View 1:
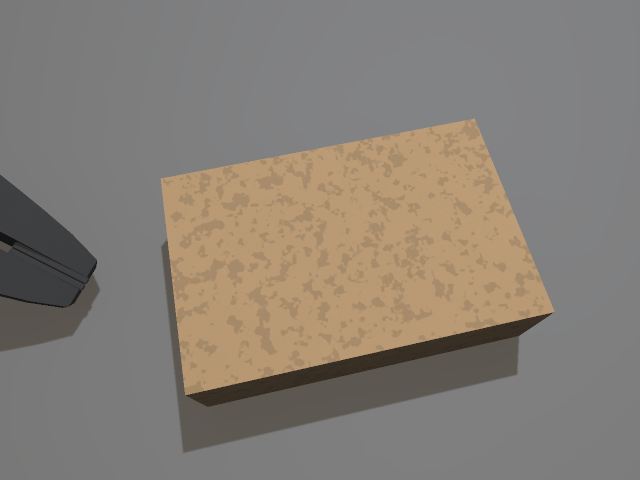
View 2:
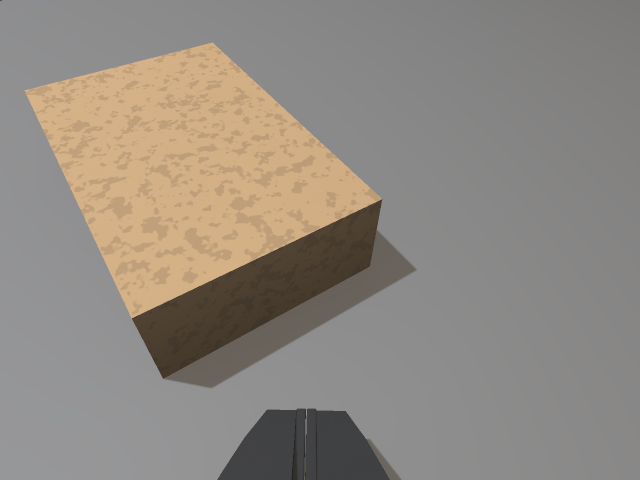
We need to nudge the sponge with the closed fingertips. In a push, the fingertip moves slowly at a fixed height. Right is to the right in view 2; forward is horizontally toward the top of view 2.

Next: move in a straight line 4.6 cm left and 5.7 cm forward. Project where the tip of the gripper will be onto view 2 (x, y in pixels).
[157, 242]

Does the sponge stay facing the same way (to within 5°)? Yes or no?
No

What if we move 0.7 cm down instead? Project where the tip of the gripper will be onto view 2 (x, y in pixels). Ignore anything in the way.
[305, 447]

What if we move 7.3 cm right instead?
[624, 441]
